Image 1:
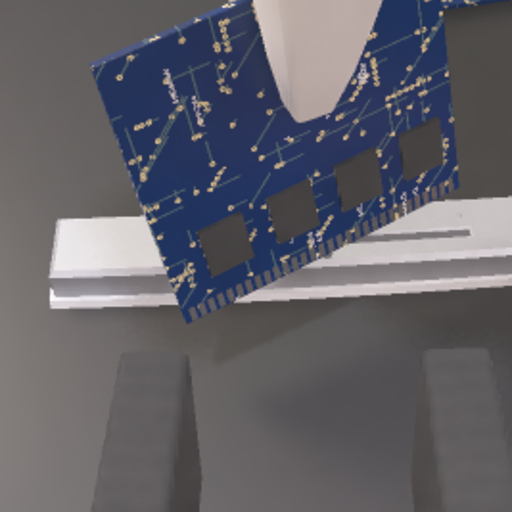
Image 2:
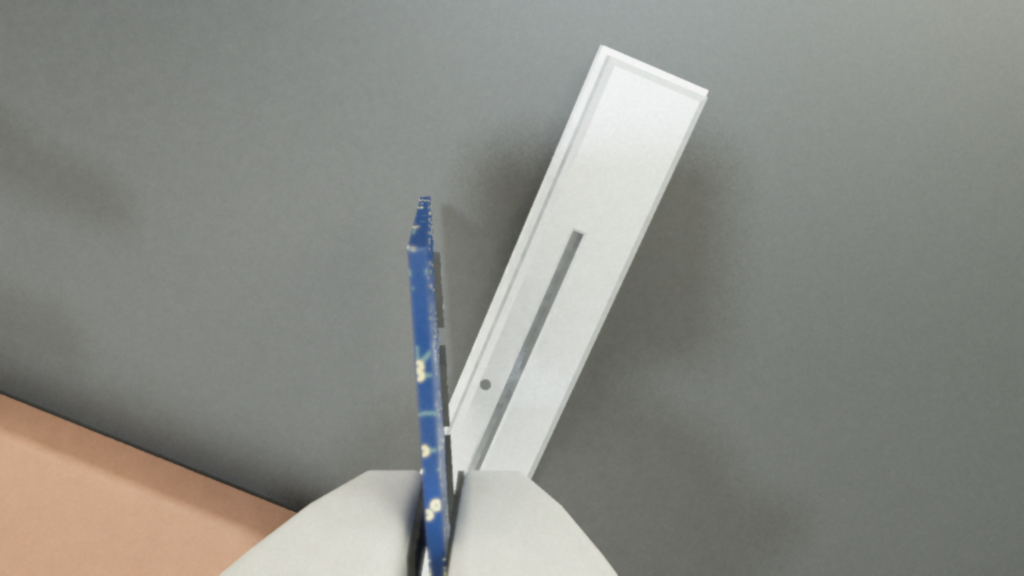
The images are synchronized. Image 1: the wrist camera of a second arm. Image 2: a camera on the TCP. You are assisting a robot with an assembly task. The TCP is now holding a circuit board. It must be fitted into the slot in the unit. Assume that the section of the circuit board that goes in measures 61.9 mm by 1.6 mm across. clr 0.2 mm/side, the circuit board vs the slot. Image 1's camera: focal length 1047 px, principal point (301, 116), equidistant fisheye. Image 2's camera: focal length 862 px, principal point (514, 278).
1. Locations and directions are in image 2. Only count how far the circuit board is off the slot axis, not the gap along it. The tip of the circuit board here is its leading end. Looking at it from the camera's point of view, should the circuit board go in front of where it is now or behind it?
behind

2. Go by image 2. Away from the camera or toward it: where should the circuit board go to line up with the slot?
Away from it

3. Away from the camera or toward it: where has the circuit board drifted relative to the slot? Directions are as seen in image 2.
Toward it

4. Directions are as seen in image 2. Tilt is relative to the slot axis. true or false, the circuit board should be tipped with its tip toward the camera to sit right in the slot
true

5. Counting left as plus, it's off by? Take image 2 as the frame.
12.0 mm

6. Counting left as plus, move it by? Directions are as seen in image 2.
-12.0 mm

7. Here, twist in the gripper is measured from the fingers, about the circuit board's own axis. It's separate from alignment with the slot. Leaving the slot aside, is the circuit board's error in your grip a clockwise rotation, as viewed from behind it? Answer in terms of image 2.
No

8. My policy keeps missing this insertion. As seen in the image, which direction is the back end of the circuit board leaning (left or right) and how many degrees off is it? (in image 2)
Right, 4 degrees

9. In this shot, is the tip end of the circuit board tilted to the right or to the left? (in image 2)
It's tilted to the left.

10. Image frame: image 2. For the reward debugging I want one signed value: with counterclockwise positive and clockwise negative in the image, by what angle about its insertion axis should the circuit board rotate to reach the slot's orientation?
-24°
